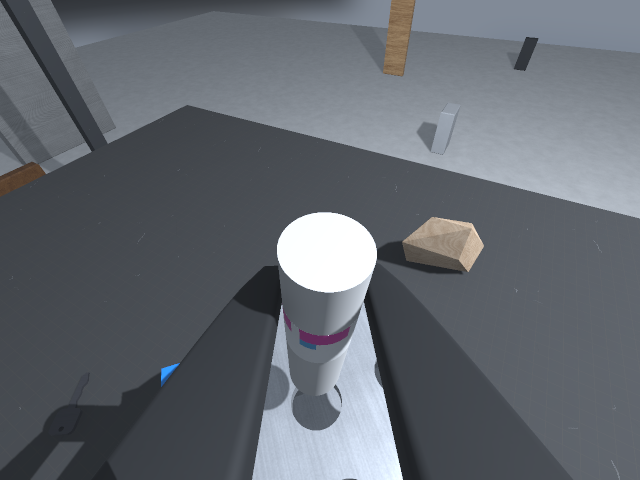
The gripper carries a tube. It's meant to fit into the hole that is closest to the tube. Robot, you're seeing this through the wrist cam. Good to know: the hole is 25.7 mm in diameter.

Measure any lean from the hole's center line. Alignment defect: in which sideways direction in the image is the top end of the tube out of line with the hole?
Right
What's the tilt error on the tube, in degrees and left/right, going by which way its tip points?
3° left
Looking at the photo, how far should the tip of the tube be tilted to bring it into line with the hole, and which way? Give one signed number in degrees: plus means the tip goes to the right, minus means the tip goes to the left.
3°
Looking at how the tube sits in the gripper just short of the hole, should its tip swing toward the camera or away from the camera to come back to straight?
Its tip should swing 6° toward the camera.
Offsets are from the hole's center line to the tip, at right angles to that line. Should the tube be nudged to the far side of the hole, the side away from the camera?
No
